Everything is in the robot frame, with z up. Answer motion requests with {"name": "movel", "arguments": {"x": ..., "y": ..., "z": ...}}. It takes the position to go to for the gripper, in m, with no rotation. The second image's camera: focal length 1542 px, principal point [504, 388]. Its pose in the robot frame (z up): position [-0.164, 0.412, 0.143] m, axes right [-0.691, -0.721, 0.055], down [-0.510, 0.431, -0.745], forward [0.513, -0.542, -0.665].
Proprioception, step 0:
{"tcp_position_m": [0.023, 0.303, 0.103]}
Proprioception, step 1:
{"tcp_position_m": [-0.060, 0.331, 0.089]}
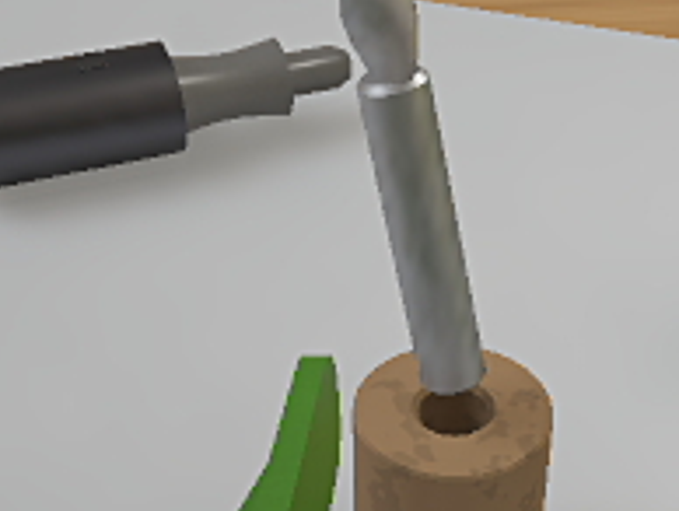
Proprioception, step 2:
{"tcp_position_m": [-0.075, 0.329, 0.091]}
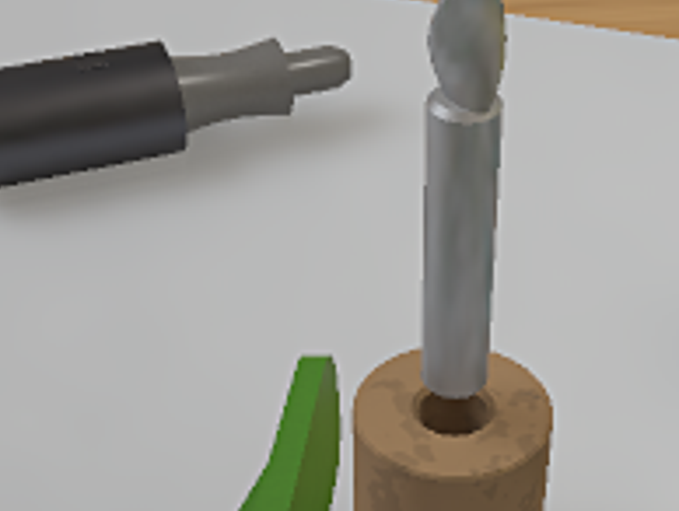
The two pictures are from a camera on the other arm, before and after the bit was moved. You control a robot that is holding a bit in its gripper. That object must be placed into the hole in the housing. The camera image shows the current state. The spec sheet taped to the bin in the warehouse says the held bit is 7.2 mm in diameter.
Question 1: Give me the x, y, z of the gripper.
[-0.075, 0.329, 0.091]
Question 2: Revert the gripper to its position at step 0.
{"name": "movel", "arguments": {"x": 0.023, "y": 0.303, "z": 0.103}}
